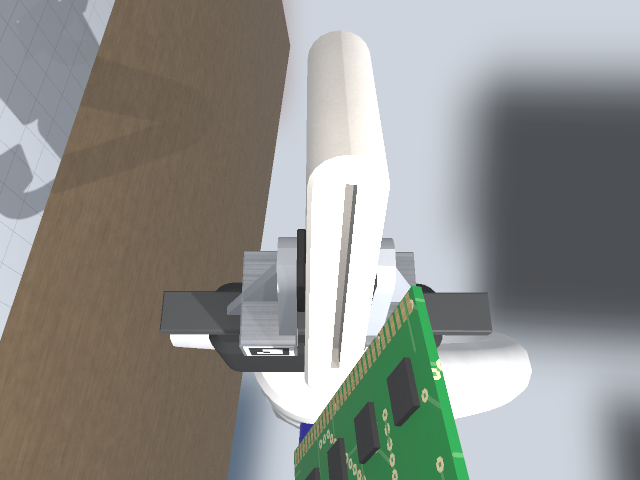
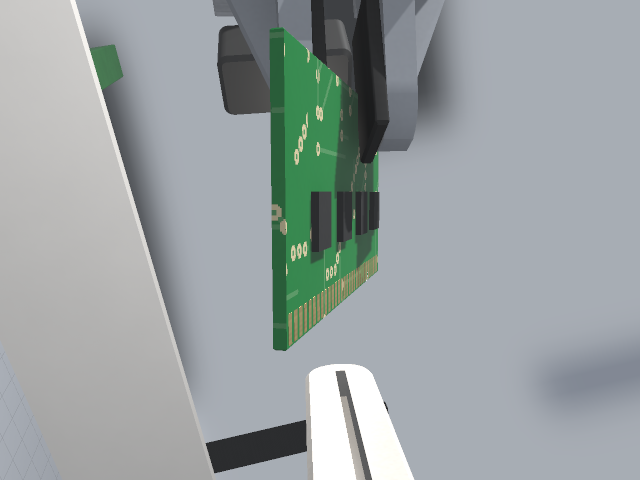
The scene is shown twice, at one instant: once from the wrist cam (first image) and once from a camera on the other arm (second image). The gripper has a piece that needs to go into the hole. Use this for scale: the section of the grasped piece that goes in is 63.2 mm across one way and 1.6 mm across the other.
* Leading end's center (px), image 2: (342,298)
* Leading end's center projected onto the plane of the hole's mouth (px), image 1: (339,291)
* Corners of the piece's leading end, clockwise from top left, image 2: (276,347), (369,272), (377,272), (290,348)
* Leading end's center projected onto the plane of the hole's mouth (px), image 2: (350,429)
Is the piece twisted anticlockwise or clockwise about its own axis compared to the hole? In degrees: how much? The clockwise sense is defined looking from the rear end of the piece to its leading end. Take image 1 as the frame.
17.0° clockwise
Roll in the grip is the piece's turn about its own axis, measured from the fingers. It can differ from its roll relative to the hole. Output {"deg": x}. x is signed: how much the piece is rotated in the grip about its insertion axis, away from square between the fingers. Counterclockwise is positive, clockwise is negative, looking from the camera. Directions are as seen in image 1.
{"deg": -20.3}
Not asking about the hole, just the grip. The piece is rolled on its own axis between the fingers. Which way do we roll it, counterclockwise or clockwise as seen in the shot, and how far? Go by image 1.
Counterclockwise, 20.3°
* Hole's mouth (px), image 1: (341,293)
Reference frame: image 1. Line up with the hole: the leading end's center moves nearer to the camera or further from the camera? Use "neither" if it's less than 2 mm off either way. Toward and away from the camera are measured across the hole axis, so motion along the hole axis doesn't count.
neither
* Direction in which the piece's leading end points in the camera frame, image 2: [0.00, 1.00, 0.09]
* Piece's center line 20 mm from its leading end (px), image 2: (342,176)
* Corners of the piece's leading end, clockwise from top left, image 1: (408,288), (417,290), (301,449), (295,449)
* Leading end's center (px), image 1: (344,385)
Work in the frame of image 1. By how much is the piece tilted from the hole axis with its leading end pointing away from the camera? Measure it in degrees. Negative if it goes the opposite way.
-0.4
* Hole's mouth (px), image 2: (353,431)
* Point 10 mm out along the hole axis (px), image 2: (350,373)
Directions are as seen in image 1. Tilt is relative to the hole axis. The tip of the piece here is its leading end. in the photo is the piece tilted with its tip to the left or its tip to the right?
left
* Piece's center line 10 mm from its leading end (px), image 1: (350,435)
